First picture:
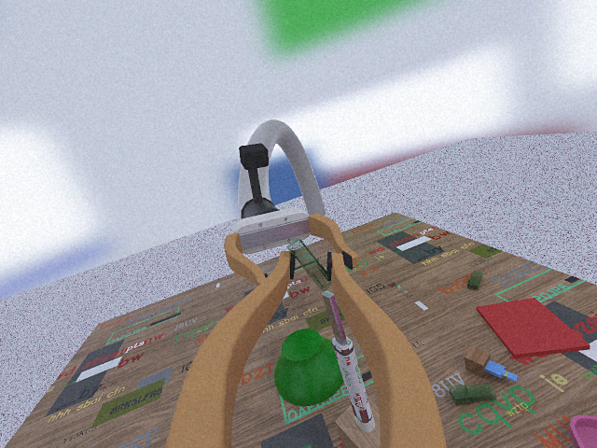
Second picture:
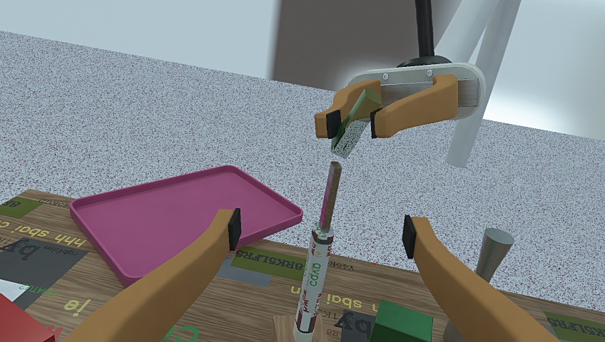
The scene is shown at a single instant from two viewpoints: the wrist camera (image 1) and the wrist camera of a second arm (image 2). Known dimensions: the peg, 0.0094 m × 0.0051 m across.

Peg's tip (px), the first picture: (327, 294)
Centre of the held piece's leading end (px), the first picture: (326, 284)
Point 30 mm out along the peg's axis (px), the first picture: (316, 256)
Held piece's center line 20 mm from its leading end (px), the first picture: (308, 262)
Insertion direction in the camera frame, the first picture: [0.28, 0.91, 0.31]
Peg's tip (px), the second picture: (336, 165)
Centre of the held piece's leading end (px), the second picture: (338, 149)
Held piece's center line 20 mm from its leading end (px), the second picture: (356, 121)
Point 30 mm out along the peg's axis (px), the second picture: (346, 113)
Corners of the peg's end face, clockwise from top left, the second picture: (330, 161), (338, 161), (343, 168), (334, 168)
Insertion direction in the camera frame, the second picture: [-0.15, 0.90, 0.41]
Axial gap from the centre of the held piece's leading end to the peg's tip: 8.9 mm
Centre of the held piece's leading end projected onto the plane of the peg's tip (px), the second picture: (335, 163)
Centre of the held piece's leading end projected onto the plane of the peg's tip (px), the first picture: (329, 294)
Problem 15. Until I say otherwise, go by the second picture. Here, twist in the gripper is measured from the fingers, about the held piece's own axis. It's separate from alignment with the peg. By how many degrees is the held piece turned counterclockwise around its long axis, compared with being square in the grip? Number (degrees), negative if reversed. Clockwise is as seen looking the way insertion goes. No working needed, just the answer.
+24
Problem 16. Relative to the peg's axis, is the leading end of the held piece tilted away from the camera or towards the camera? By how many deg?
9 deg away
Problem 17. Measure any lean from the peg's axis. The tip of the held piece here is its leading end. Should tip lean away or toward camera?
toward
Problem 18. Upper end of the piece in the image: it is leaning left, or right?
right
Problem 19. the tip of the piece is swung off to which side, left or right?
left
